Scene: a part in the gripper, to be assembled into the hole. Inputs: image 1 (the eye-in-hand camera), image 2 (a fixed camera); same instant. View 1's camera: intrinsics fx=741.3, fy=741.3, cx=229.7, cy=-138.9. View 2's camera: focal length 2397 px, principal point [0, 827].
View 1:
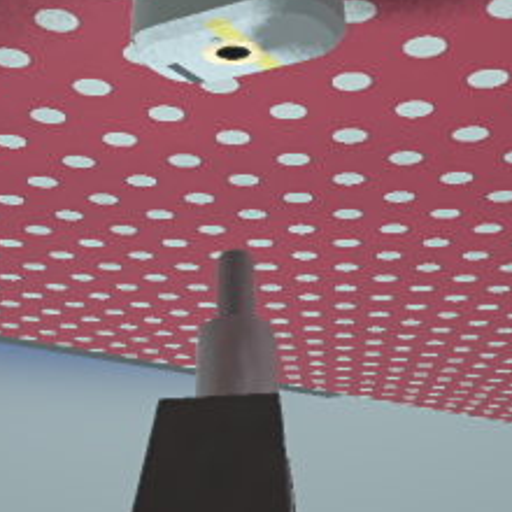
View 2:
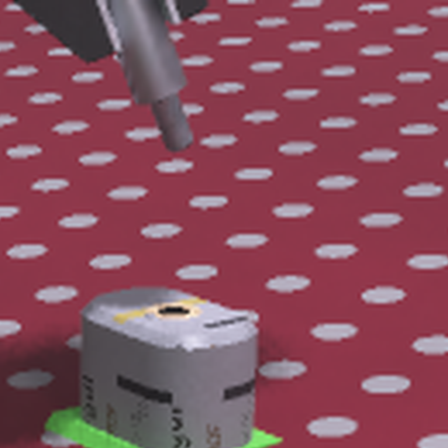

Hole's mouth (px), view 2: [173, 311]
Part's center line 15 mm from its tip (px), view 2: [153, 71]
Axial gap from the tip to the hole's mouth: 31.0 mm
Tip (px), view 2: [181, 147]
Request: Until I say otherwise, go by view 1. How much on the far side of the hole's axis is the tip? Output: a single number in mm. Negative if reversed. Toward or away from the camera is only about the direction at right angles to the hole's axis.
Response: 0.7
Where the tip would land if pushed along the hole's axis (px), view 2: [177, 311]
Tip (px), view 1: [235, 256]
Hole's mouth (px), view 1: [233, 52]
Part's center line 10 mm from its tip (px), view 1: [236, 327]
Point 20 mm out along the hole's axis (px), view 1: [235, 175]
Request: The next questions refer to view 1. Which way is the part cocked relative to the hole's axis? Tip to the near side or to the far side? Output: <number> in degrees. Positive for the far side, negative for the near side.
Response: 22
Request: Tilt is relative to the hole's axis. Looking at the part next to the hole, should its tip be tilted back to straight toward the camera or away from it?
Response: Its tip should be tilted back toward the camera.
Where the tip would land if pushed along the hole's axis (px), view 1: [231, 54]
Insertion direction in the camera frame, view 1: [-0.02, -0.79, 0.62]
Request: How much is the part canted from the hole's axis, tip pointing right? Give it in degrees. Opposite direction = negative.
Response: 1
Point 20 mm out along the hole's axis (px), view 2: [176, 207]
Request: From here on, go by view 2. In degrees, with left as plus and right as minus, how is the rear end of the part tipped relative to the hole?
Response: +21°
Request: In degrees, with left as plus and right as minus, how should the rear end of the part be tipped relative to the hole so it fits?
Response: -21°
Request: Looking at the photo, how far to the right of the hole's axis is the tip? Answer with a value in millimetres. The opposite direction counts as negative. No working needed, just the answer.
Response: 0.7
